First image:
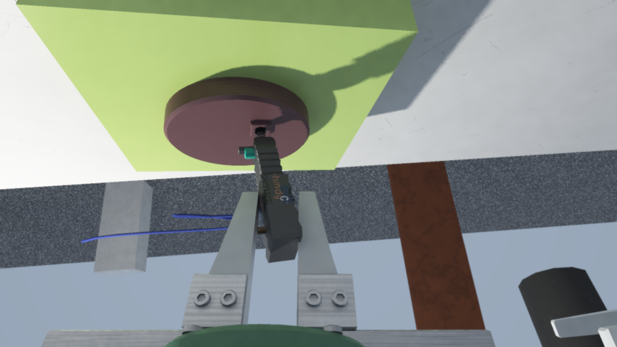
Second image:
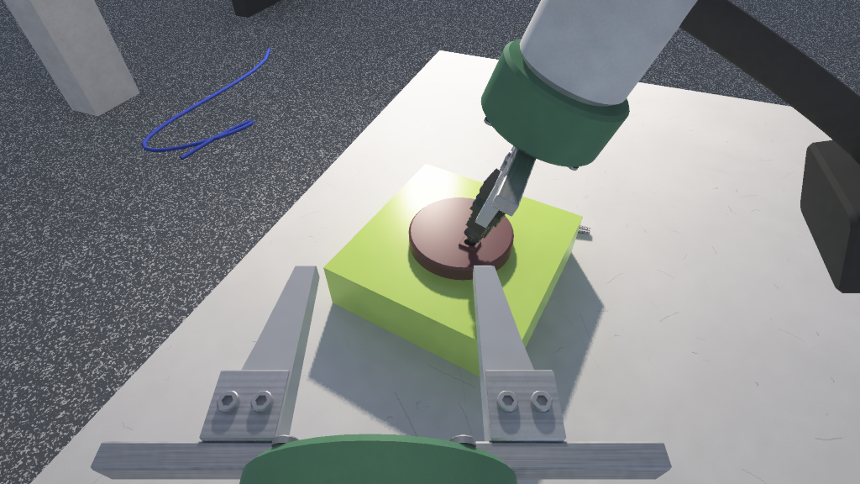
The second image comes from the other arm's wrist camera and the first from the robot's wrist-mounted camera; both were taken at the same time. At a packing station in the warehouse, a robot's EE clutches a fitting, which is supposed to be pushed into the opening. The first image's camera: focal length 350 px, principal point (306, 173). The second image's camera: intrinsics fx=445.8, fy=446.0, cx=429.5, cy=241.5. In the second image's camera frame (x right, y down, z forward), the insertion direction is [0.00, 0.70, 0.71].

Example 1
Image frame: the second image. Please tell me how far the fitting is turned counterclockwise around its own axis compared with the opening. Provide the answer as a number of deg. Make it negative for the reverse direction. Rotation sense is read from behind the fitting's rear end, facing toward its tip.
-4
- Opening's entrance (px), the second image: (470, 242)
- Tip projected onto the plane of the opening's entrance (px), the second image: (470, 242)
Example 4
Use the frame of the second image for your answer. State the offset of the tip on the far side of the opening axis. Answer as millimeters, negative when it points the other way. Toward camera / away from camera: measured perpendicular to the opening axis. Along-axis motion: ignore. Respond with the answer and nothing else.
0
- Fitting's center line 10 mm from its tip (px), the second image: (475, 231)
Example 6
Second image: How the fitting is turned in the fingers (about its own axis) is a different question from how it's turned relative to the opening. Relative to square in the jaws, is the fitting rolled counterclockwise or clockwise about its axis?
Clockwise
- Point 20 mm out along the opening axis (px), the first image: (262, 171)
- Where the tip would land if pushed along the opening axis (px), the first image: (260, 130)
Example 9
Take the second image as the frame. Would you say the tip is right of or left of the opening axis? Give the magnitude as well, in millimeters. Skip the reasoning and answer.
0 mm
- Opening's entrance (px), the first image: (260, 131)
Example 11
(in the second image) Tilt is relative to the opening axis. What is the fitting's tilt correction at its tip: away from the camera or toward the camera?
The tip needs 13° toward the camera.
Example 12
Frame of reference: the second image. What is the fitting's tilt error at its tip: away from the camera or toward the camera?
The tip is off by 13° away from the camera.
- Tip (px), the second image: (470, 239)
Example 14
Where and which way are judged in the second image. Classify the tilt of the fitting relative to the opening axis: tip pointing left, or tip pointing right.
Left
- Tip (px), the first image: (260, 135)
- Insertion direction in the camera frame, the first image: [-0.08, -0.92, 0.37]
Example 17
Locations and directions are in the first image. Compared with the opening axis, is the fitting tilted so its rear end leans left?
No
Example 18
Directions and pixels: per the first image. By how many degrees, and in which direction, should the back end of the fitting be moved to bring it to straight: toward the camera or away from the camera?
18°, away from the camera
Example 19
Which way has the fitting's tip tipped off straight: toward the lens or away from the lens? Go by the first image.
Away from the lens, by 18°.
